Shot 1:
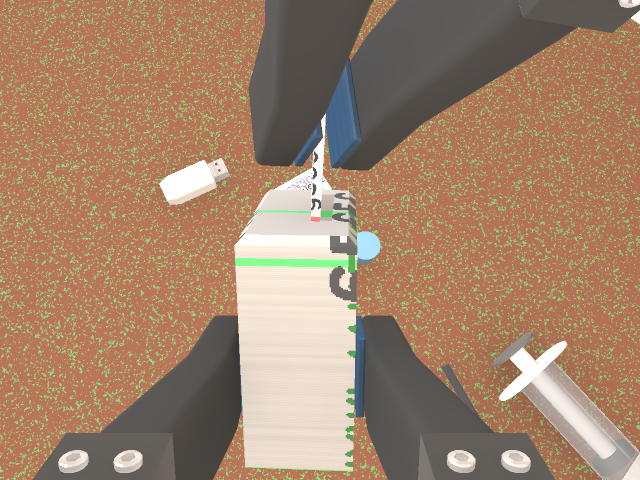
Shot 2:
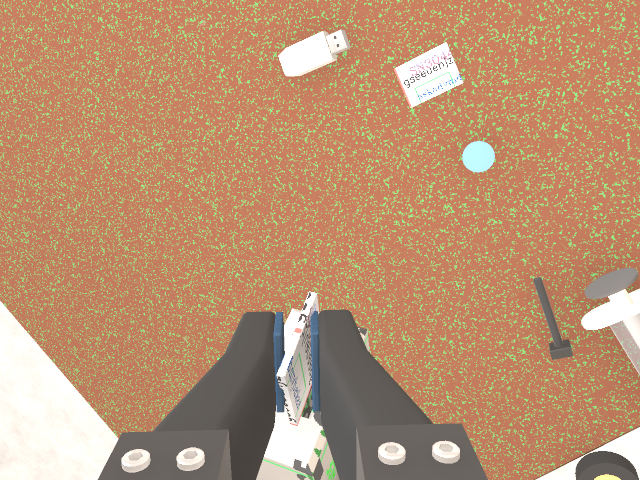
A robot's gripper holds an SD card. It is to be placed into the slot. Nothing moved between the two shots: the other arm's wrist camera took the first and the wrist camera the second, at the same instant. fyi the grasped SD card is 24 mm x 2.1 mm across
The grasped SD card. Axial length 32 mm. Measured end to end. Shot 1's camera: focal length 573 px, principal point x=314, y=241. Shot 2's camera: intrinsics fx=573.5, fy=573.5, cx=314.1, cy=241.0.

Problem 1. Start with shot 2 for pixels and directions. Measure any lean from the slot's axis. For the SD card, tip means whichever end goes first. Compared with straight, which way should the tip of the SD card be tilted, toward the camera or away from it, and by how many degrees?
Toward the camera, 2°
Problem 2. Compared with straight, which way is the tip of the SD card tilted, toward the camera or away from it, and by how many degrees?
Away from the camera, 2°
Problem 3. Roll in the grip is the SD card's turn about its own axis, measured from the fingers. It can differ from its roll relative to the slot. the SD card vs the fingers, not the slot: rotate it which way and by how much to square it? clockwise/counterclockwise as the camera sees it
counterclockwise, 20°
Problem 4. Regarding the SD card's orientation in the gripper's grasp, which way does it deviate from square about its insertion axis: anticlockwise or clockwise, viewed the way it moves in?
Clockwise
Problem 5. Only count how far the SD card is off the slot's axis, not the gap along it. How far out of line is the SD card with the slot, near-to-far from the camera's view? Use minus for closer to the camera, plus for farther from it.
-2 mm
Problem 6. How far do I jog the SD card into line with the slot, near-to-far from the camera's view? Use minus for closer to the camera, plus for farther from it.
+2 mm
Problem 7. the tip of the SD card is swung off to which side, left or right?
left
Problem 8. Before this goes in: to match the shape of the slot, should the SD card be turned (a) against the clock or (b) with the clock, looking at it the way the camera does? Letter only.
b
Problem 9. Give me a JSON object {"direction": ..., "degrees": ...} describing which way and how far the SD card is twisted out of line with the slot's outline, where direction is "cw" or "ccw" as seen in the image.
{"direction": "ccw", "degrees": 3}
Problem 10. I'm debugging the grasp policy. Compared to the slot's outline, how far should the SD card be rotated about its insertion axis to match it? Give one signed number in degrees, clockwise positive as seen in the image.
3°
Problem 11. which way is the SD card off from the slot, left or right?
left
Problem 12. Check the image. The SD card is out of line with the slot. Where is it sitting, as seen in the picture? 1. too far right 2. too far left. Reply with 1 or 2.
2
